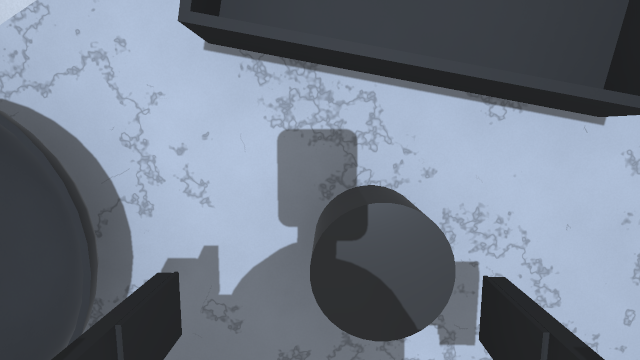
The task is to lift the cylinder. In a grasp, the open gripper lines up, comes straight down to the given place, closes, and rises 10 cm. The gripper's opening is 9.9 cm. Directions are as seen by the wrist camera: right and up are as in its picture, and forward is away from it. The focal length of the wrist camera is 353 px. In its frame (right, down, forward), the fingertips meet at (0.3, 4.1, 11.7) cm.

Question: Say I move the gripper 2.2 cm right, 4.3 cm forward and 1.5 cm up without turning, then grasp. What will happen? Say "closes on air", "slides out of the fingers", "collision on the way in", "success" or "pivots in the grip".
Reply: success

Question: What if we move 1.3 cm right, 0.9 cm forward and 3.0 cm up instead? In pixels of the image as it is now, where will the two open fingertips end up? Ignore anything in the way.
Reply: (226, 210) and (504, 212)

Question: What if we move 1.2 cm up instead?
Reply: (180, 267) and (480, 270)

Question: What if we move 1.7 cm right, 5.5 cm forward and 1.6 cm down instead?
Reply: (260, 297) and (464, 300)

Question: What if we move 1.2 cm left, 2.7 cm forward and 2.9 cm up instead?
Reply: (178, 208) and (420, 210)

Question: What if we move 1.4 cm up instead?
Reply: (180, 261) and (480, 265)

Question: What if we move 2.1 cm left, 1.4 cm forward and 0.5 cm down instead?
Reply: (139, 304) and (407, 308)
